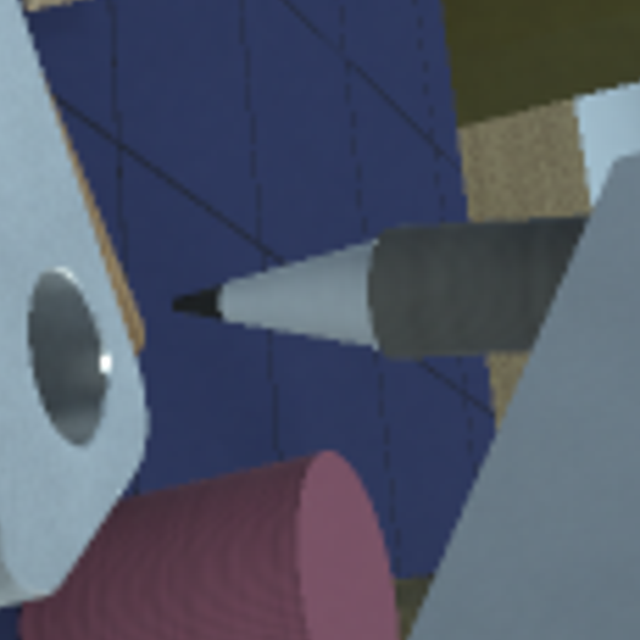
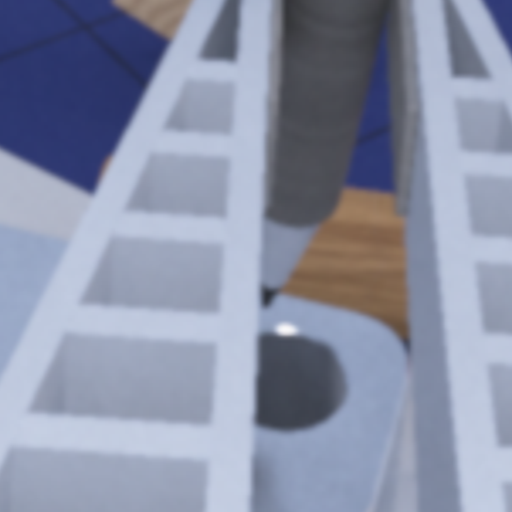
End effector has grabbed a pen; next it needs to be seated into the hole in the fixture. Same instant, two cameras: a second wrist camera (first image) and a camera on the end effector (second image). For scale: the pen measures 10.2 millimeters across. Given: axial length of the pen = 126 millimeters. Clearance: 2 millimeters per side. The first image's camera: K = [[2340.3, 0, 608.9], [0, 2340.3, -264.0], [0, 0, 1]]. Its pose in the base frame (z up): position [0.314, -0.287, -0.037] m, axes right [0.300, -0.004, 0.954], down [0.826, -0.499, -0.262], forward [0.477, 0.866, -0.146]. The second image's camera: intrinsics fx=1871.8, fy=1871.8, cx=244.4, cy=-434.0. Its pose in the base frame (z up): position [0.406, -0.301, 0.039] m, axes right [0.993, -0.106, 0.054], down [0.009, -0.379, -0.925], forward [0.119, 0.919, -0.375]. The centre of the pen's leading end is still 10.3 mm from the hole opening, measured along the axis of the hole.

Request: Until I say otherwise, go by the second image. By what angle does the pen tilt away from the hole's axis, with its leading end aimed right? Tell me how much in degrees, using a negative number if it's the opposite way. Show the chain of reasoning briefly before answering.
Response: Leading end at (265, 304)
30 mm back along its center line: (309, 113)
If it were straight, that would be at (282, 77)
The difference has a component of 29.6 px right
At about 9.88 px/mm, that's 29.6 / 9.88 = 3.0 mm
Its rear end leans asin(3.0 / 30) = 6° that way, so its leading end points left
Answer: -6
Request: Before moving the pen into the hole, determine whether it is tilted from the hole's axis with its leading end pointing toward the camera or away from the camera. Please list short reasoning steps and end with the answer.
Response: If it were straight, the pen would be seen about 47° from end-on
It's seen about 38° from end-on
Its rear end leans 47 - 38 = 9° toward the camera, so its leading end points away from the camera
Answer: Away
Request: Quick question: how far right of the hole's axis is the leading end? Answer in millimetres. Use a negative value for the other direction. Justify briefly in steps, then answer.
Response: Leading end at (265, 304), hole at (282, 377)
Gap along the axis ≈ 10.3 mm
Pushed straight in, it lands at (260, 377)
Its miss has a component of 22.5 px left
Scale that way ≈ 9.05 px/mm
Offset = 22.5 / 9.05 = 2.5 mm
Answer: -2.5
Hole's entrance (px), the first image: (70, 356)
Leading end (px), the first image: (174, 304)
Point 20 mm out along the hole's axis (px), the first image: (296, 301)
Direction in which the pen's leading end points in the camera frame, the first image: [-0.96, 0.11, 0.26]
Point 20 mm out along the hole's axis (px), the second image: (294, 234)
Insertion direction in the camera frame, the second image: [-0.05, 0.93, 0.38]
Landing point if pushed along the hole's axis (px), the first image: (58, 333)
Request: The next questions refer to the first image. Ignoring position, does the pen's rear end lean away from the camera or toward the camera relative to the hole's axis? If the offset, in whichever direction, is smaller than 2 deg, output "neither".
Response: Toward
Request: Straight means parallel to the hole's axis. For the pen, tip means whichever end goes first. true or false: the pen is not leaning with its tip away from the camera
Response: false
